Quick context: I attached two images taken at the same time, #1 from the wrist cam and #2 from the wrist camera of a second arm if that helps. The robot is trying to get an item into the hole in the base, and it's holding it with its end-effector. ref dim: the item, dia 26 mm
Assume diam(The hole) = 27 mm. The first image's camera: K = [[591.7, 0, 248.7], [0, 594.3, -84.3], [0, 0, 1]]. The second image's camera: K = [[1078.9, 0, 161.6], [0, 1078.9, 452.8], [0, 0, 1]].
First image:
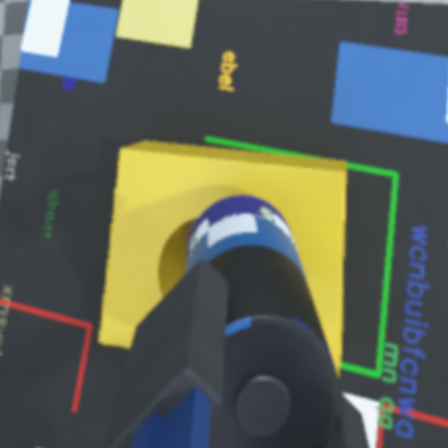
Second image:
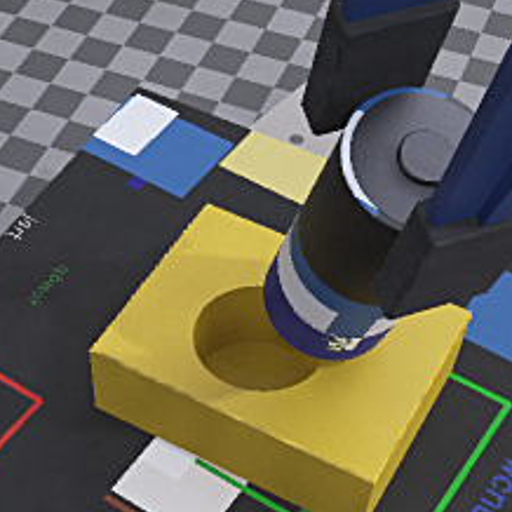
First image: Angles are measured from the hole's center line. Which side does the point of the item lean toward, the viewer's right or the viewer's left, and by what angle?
The viewer's left, 15°
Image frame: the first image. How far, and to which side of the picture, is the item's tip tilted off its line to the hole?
15° to the left
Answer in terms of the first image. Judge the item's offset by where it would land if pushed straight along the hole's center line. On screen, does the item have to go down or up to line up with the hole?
Down
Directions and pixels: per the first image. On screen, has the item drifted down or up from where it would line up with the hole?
Up
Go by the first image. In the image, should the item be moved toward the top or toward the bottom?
Bottom
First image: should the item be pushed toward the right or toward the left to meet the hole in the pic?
toward the left
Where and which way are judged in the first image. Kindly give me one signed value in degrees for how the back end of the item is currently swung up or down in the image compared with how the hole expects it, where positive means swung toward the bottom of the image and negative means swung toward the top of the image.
+10°
